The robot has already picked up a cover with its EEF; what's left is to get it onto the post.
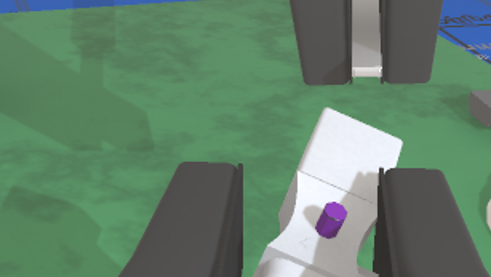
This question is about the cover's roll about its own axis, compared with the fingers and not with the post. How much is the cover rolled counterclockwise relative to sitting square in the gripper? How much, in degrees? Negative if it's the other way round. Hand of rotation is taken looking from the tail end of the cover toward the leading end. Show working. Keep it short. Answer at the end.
Across its leading end, its midline runs from (314, 128) to (392, 162)
Square in the fingers, that would run from (312, 137) to (395, 152)
So it's rolled about 18° clockwise
Answer: -18

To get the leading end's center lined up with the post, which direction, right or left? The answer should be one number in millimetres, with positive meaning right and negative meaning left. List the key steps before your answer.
Leading end at (353, 145), post at (366, 73)
Gap along the axis ≈ 26.4 mm
Pushed straight on, it lands at (353, 52)
Its miss has a component of 13.1 px left
Scale that way ≈ 5.43 px/mm
Offset = 13.1 / 5.43 = 2.4 mm
Answer: 2.4

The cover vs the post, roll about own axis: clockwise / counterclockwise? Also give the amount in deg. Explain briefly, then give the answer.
Across its leading end, its midline runs from (314, 128) to (392, 162)
Matched to the post, that would run from (312, 139) to (395, 150)
So it's rolled about 21° clockwise
Answer: Clockwise, 21°

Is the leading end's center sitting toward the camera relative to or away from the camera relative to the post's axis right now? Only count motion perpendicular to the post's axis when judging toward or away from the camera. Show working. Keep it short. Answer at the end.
Leading end at (353, 145), post at (366, 73)
Gap along the axis ≈ 26.4 mm
Pushed straight on, it lands at (353, 52)
Its miss has a component of 21.6 px toward the camera
Scale that way ≈ 4.48 px/mm
Offset = 21.6 / 4.48 = 4.8 mm
Answer: Toward

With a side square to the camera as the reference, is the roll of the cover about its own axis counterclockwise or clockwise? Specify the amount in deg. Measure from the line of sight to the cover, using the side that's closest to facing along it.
Clockwise, 6°

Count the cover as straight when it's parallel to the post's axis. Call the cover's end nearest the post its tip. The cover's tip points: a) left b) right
b

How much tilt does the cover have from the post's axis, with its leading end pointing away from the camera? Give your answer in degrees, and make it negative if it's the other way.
1

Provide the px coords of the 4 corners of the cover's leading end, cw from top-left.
(325, 105), (404, 139), (380, 183), (304, 149)

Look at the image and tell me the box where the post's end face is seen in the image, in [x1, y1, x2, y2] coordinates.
[352, 69, 380, 78]

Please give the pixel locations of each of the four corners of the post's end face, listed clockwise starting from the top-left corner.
(352, 69), (380, 69), (380, 77), (352, 78)

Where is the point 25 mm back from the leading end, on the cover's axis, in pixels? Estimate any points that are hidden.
(315, 252)

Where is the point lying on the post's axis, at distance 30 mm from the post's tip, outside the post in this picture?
(368, 181)

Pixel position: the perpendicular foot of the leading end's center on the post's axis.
(368, 167)

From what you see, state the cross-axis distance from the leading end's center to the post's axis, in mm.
5.4 mm
